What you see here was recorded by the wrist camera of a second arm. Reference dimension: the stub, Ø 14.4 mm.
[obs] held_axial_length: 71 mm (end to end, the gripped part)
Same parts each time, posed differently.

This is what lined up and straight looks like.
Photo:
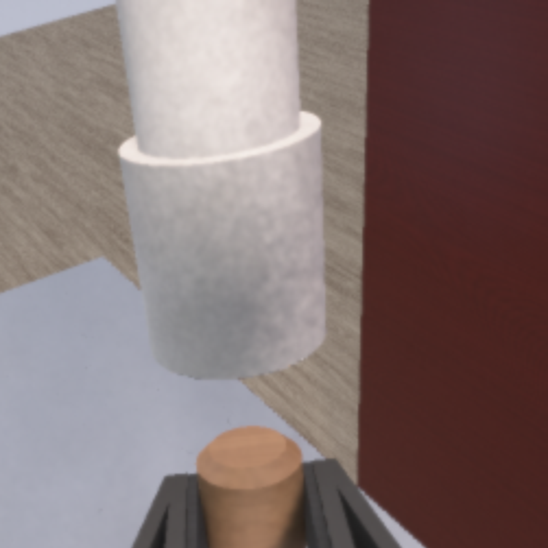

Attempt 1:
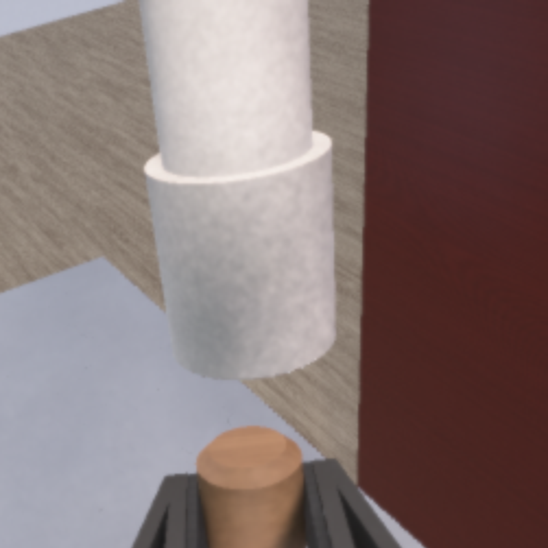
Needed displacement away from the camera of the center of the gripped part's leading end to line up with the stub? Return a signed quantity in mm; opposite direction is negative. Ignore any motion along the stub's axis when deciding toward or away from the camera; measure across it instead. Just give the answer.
-6.8
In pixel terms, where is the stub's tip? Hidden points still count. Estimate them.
(247, 446)
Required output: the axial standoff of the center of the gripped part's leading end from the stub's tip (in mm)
11.7 mm

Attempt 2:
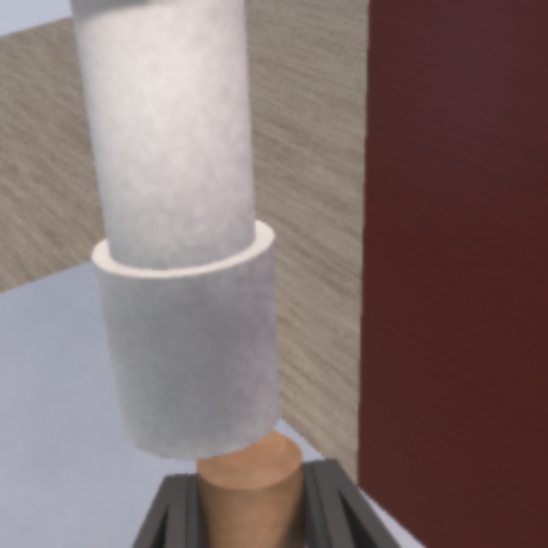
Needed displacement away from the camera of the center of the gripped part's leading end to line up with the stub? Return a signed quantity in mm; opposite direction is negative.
-2.5
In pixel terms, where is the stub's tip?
(247, 446)
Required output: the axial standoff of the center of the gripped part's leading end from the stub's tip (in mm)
3.8 mm

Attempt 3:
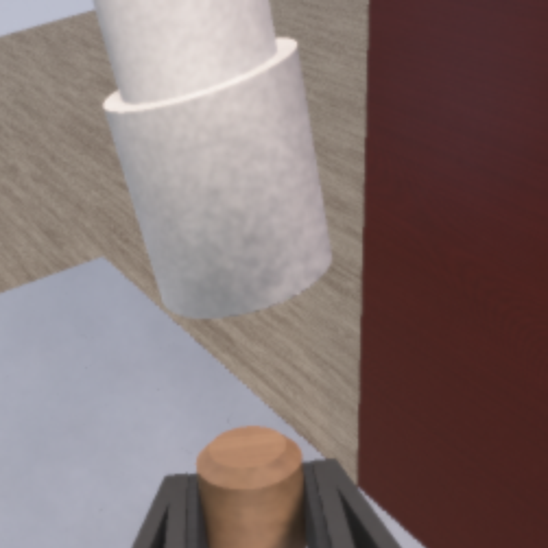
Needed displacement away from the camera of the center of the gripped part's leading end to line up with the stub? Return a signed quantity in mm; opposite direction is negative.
-5.8
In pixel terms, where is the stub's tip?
(247, 446)
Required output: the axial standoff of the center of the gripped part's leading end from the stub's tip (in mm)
20.9 mm

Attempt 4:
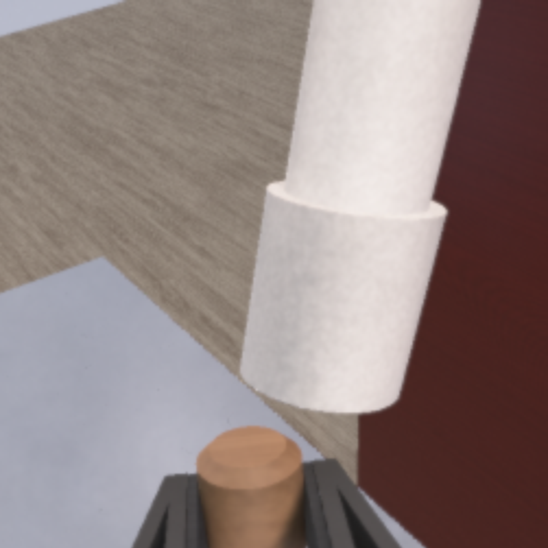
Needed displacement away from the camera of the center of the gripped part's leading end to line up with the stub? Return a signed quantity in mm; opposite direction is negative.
-6.9
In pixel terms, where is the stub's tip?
(247, 446)
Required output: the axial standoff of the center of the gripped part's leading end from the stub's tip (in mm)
5.1 mm

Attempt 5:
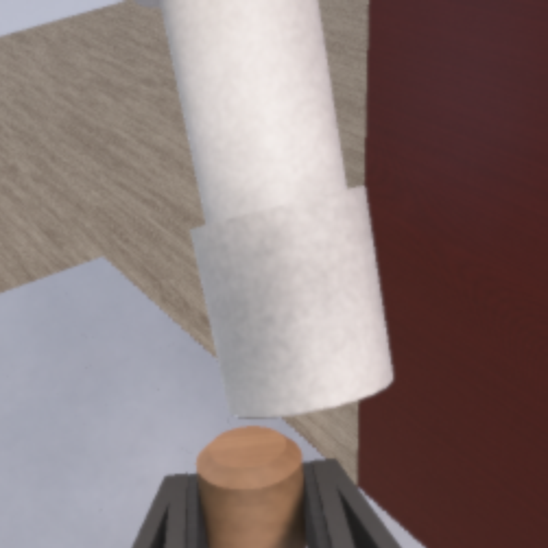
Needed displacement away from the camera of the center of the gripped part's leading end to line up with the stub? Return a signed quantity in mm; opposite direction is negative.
-2.3
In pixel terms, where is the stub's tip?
(247, 446)
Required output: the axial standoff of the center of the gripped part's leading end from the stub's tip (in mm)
5.6 mm

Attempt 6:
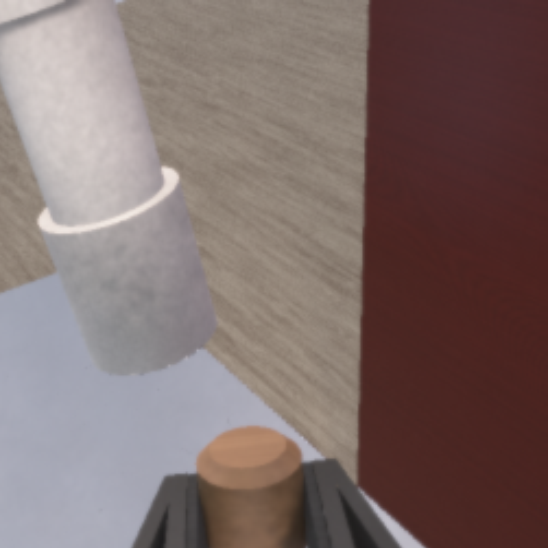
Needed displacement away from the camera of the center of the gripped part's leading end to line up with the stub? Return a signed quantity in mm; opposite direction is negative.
-31.3
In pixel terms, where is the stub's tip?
(247, 446)
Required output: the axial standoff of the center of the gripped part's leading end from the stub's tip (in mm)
3.1 mm

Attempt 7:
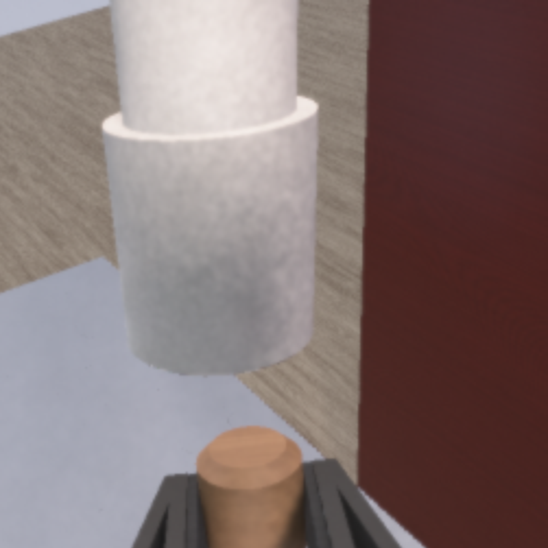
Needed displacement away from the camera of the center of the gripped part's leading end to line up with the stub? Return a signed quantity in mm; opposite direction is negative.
4.9
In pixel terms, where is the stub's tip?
(247, 446)
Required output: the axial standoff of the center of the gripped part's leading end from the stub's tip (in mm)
18.5 mm
